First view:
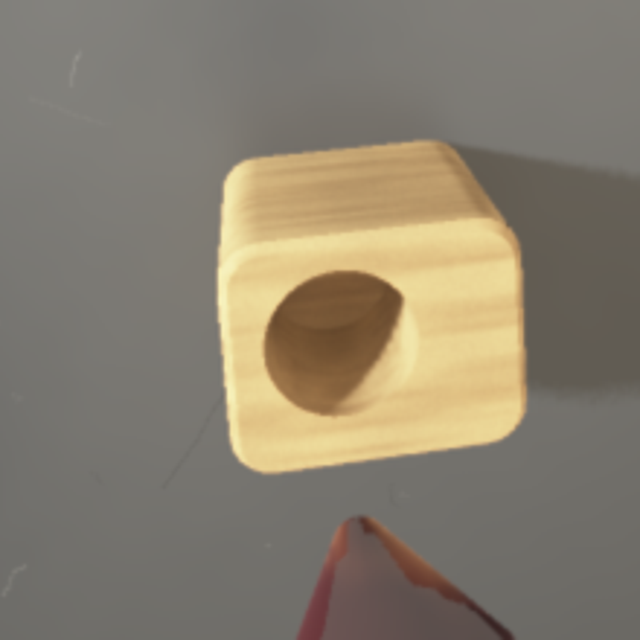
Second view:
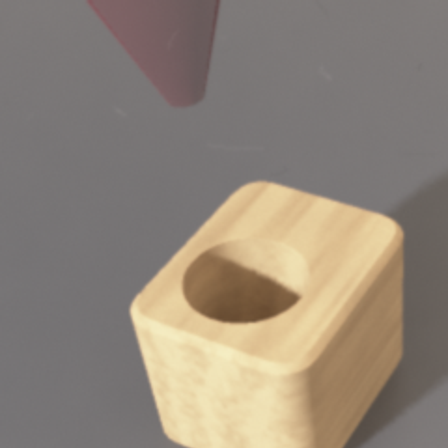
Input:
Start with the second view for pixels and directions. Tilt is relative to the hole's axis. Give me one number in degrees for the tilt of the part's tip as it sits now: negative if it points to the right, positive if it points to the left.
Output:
-5°
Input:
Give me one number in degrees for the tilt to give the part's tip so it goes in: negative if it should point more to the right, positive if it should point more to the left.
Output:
+5°
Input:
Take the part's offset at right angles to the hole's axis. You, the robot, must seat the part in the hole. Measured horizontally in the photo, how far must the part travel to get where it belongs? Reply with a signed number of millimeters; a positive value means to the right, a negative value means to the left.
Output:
+5.6 mm
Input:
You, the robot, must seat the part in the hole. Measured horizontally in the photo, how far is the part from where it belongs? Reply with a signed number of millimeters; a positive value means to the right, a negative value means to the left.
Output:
-5.6 mm
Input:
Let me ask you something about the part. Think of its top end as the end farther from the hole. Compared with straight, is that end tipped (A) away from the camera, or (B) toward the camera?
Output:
A
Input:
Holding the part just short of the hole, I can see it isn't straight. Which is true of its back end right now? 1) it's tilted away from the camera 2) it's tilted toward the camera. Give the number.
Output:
1
